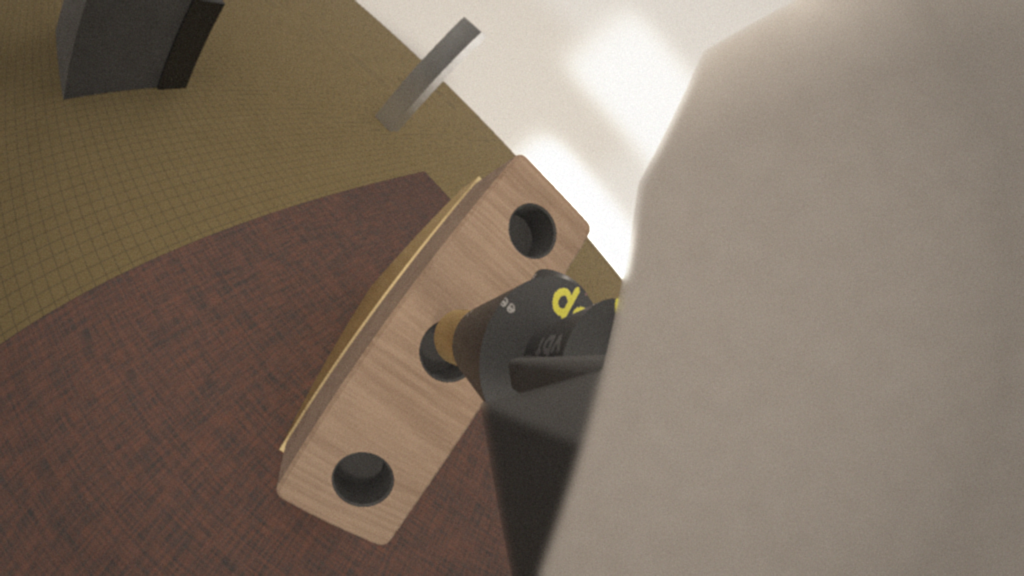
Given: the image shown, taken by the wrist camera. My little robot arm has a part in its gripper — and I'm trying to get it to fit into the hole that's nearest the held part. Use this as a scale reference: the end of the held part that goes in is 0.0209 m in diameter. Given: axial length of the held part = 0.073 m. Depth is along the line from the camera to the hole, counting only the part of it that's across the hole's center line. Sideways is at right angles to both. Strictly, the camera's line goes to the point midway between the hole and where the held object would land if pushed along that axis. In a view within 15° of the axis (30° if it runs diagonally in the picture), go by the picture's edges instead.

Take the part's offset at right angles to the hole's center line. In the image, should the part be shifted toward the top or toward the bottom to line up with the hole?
Toward the bottom

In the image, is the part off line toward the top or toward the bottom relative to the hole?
Toward the top

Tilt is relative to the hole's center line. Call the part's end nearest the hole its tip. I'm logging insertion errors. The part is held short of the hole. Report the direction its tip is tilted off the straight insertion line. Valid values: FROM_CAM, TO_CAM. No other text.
TO_CAM

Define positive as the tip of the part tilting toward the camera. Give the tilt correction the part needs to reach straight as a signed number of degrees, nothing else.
-7
